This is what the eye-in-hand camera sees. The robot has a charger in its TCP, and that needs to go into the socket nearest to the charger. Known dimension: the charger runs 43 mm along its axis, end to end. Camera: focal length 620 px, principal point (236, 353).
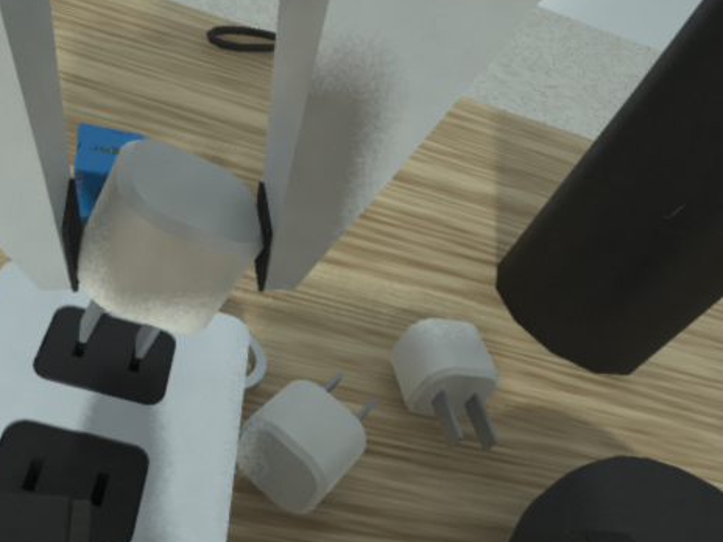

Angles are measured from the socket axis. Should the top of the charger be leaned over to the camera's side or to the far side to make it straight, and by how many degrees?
To the camera's side, 3 degrees.
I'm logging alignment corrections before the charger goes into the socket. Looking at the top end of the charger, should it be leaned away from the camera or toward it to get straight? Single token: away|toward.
toward
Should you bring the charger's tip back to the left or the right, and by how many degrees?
The right, 13°
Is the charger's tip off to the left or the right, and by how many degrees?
The left, 13°
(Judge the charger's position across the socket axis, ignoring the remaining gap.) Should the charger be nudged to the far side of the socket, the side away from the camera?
Yes
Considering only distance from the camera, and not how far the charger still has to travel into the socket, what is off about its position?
It is too close to the camera
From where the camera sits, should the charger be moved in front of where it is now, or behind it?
behind
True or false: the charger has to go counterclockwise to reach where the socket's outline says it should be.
False.
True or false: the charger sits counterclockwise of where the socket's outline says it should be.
True.
